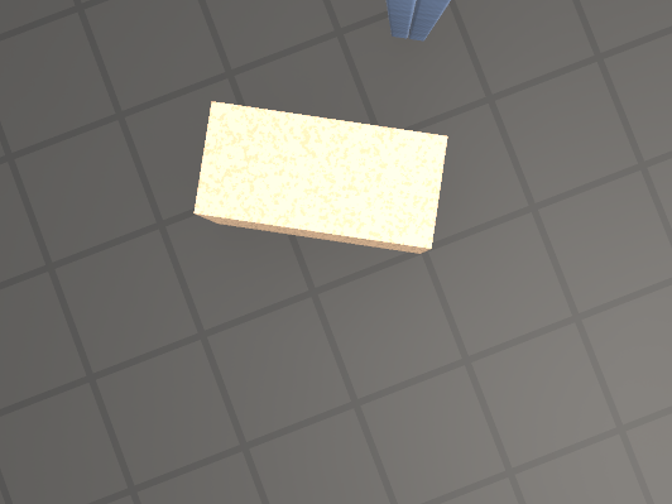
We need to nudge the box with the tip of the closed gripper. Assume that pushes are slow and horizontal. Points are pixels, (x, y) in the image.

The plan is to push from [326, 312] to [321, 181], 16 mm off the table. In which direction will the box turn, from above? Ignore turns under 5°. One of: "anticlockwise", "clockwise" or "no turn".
no turn
